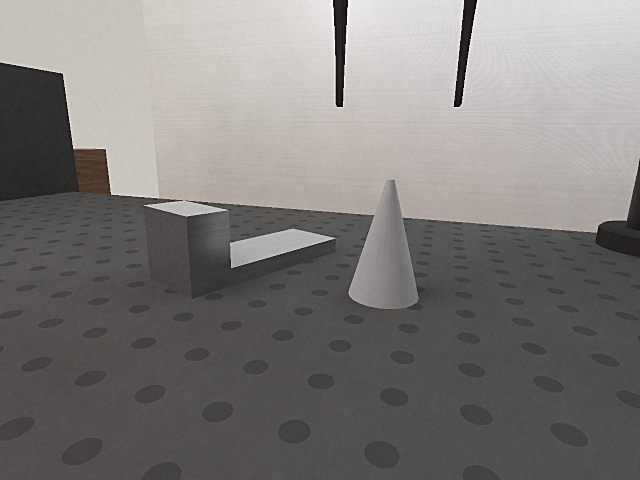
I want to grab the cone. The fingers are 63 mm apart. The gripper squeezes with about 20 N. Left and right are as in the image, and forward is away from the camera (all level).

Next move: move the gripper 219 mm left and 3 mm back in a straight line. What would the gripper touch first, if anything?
Nothing
